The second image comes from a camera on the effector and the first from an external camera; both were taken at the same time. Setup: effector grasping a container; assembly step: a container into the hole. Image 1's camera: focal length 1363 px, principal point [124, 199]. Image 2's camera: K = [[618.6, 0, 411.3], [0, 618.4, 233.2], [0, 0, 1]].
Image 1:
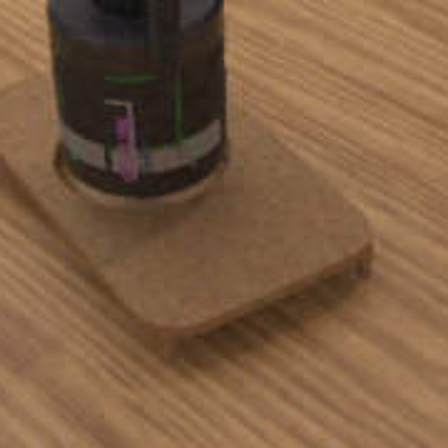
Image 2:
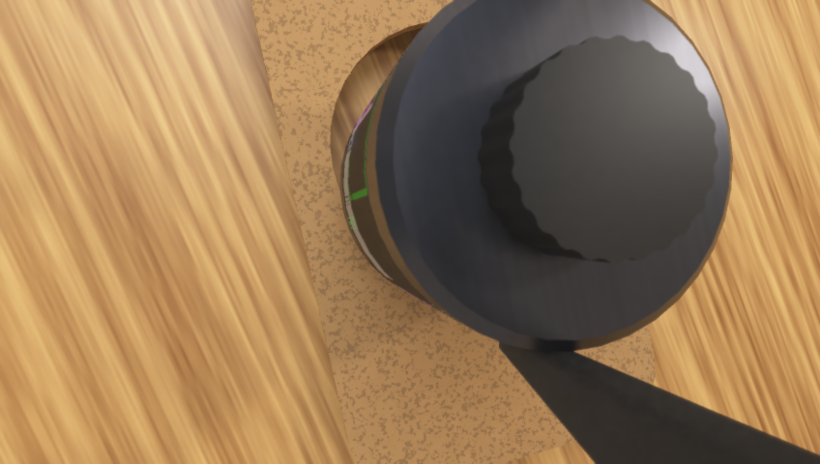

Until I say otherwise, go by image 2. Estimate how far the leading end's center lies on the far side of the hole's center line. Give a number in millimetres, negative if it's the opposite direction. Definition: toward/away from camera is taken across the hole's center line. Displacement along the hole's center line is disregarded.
-5.3

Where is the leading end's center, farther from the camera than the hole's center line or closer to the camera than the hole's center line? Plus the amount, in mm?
Closer, 5.3 mm
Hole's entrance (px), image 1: [141, 152]
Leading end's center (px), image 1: [144, 150]
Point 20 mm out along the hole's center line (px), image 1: [138, 103]
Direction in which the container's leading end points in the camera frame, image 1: [0.06, 0.77, 0.63]
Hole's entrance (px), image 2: [453, 144]
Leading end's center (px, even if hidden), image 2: [455, 185]
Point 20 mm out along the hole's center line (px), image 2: [478, 132]
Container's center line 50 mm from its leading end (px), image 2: [545, 165]
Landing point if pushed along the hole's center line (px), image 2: [446, 187]
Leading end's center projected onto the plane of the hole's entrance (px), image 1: [146, 171]

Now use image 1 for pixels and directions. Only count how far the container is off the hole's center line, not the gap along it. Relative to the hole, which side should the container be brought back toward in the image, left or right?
Left
